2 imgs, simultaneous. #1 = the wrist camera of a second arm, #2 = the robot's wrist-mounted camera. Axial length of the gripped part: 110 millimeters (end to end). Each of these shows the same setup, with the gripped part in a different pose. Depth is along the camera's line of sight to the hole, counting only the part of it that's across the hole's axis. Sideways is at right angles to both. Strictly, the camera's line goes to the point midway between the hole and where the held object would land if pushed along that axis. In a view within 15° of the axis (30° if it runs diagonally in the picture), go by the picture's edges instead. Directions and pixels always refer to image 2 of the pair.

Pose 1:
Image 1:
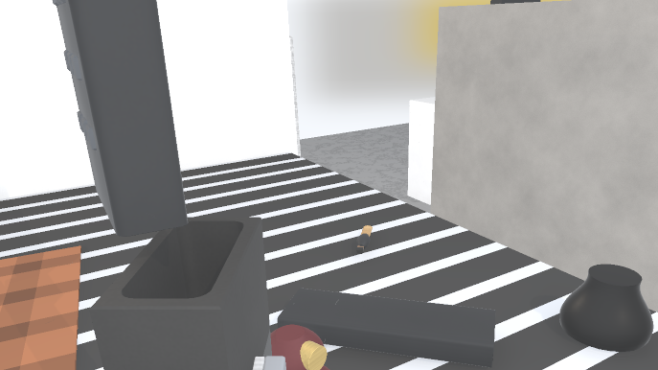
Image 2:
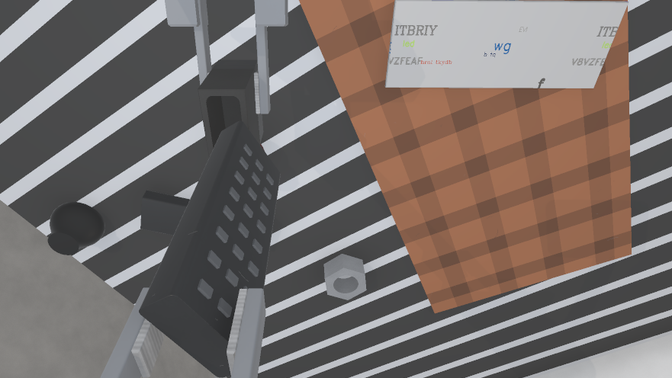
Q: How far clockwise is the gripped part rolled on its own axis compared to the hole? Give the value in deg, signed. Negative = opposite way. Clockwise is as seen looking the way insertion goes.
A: -30
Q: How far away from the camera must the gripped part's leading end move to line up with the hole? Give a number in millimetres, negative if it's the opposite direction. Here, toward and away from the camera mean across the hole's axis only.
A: -2.4
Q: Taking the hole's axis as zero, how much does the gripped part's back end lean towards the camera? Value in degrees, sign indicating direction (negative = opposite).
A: 0
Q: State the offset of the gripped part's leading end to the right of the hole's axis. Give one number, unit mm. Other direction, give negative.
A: +14.8
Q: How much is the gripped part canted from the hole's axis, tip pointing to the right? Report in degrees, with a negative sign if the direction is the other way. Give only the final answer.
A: 0
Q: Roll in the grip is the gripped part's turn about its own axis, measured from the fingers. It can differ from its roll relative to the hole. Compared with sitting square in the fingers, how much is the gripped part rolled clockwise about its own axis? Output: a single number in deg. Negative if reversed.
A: -30
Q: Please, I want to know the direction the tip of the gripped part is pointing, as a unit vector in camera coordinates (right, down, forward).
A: [0.01, -0.57, 0.82]

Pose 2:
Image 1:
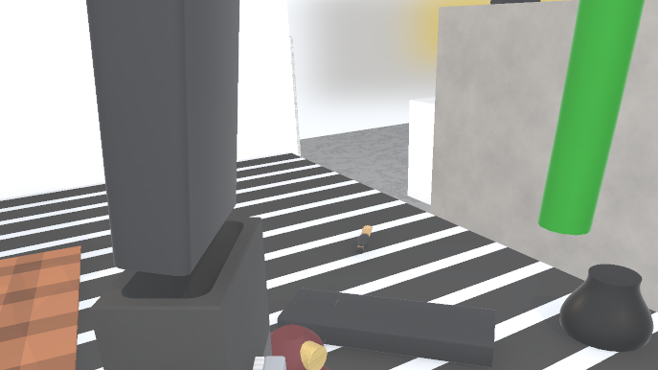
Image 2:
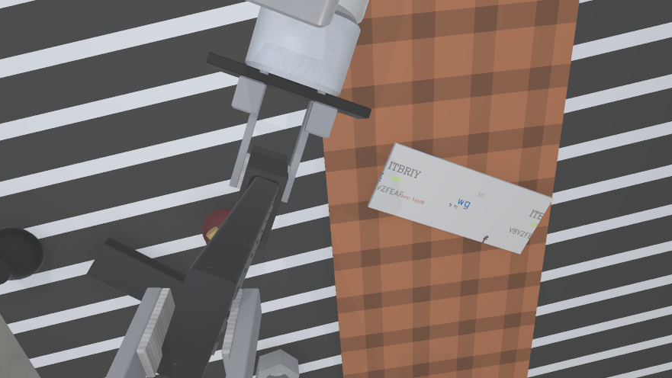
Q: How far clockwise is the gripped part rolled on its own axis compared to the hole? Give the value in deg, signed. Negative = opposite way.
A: +3
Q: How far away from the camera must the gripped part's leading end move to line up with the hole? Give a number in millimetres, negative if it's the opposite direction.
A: +2.4
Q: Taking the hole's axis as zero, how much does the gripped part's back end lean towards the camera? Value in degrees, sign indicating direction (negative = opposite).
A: +4
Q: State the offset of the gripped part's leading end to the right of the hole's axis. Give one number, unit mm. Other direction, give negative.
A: +0.4
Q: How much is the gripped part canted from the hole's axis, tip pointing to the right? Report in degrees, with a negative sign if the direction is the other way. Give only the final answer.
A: +6
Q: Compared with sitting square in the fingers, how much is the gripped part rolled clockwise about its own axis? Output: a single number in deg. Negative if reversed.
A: +22
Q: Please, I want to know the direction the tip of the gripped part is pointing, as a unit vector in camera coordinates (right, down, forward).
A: [0.03, -0.28, 0.96]

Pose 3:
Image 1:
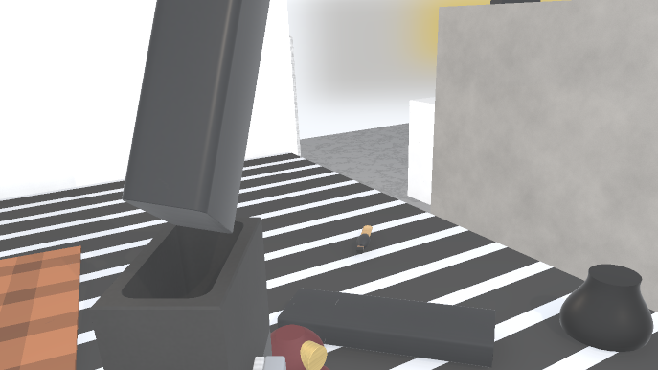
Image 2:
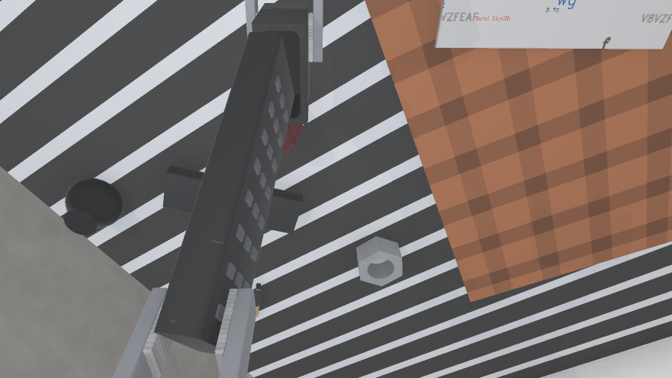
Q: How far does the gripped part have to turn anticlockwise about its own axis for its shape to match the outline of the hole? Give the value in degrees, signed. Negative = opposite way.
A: -4
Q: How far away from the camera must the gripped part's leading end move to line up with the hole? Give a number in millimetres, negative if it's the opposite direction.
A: +5.9
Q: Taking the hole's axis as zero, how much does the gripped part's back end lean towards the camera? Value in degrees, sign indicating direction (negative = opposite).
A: -30
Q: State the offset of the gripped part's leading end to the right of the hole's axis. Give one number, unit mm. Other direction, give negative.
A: -4.4
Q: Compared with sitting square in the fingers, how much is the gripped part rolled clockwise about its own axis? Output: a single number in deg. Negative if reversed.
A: -6
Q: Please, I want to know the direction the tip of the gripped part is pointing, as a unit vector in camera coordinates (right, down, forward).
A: [0.15, -0.88, 0.44]

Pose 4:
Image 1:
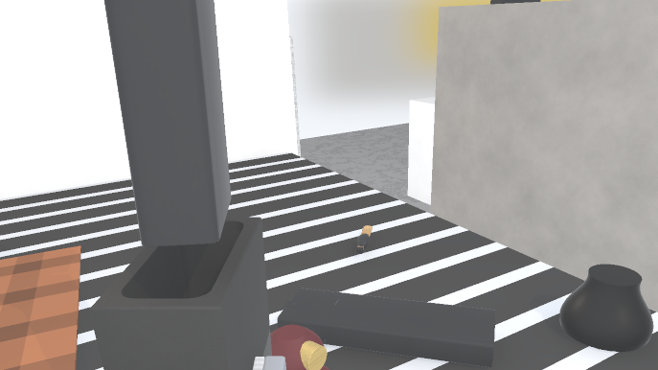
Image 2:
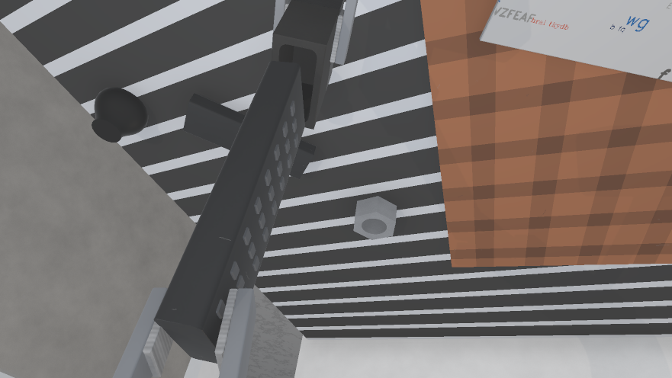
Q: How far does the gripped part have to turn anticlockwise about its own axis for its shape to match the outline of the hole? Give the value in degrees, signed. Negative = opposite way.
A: -9
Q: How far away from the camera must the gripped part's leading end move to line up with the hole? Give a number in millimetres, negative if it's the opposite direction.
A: -0.9
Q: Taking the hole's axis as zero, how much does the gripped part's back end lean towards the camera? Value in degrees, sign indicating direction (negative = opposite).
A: -4
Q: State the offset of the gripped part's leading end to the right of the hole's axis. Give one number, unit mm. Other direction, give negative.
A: -1.0
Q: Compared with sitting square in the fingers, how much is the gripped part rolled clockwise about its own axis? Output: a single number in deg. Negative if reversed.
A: -2
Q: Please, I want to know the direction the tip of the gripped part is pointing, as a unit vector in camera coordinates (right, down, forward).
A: [0.21, -0.80, 0.57]
